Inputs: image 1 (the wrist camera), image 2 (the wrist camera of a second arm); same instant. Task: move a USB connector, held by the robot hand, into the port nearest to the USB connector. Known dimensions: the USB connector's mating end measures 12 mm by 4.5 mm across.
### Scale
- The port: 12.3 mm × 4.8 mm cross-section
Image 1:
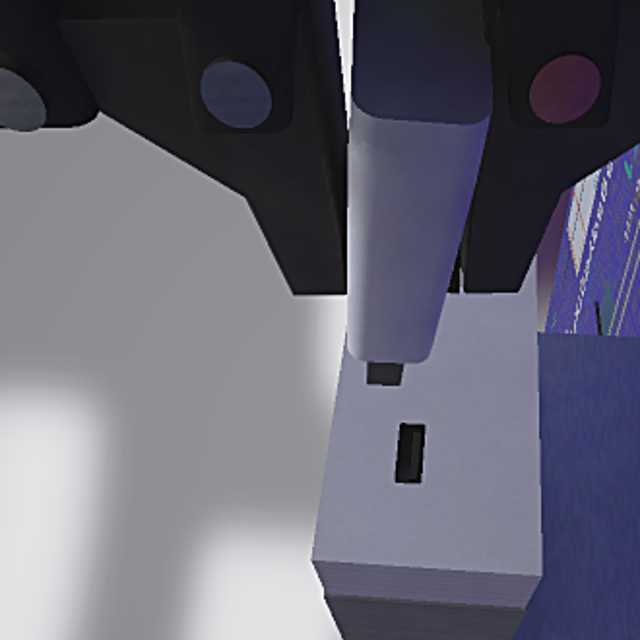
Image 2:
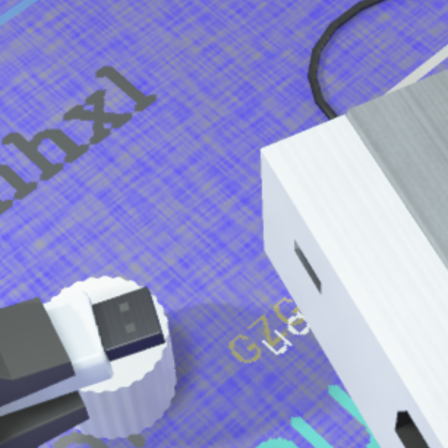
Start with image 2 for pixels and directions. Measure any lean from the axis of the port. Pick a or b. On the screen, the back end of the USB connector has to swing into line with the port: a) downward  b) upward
a

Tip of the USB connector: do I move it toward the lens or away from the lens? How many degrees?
Away from the lens, 10°

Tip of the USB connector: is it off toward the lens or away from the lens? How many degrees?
Toward the lens, 10°

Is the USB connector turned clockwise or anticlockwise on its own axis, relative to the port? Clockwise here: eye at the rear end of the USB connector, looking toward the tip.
anticlockwise

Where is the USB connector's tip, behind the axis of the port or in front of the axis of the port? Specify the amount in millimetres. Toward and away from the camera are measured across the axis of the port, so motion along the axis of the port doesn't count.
in front, 1.7 mm

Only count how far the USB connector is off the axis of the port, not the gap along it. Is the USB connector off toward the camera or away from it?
toward
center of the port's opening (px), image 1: [410, 452]
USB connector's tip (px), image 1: [384, 345]
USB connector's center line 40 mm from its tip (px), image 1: [414, 84]
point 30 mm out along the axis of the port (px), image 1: [408, 348]
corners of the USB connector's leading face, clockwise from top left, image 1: [368, 304], [401, 306], [400, 387], [366, 385]
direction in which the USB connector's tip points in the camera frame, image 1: [-0.09, 0.31, 0.95]
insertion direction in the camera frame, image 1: [0.01, 0.46, 0.89]
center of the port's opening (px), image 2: [307, 266]
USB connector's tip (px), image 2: [156, 314]
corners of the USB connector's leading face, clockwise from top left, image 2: [147, 285], [152, 297], [166, 343], [161, 332]
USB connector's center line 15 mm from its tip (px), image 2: [86, 338]
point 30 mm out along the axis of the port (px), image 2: [175, 323]
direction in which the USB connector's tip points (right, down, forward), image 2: [0.95, -0.32, 0.02]
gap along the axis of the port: 33.0 mm
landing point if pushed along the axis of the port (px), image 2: [303, 251]
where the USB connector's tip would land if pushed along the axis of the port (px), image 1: [392, 461]

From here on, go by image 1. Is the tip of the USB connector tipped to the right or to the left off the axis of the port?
left
